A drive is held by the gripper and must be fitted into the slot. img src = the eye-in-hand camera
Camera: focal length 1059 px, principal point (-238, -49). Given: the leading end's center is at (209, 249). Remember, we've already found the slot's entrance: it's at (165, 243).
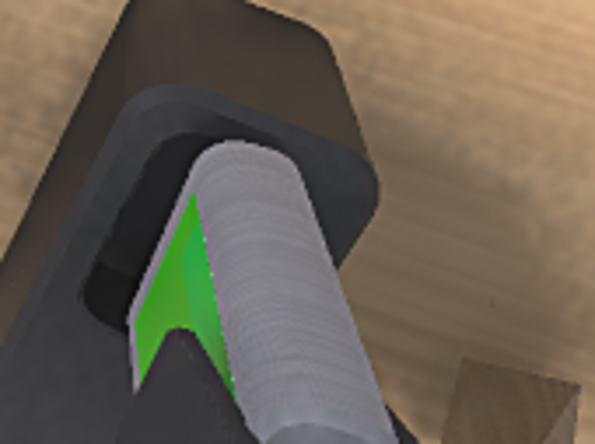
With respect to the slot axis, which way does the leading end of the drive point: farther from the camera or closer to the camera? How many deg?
2° closer

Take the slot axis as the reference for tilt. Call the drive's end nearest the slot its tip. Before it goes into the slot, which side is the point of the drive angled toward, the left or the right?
It's angled toward the left.

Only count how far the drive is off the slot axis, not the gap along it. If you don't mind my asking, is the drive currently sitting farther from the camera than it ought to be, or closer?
closer

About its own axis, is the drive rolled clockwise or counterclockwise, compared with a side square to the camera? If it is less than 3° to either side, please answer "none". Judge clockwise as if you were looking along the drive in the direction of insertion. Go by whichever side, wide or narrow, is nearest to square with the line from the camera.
Clockwise

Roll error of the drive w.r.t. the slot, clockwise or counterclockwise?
Counterclockwise

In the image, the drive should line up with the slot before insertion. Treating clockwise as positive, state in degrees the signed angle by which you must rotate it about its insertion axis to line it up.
+5°
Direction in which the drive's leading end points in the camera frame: [0.25, -0.37, 0.90]
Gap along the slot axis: 8 mm
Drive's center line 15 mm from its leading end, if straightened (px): (214, 322)
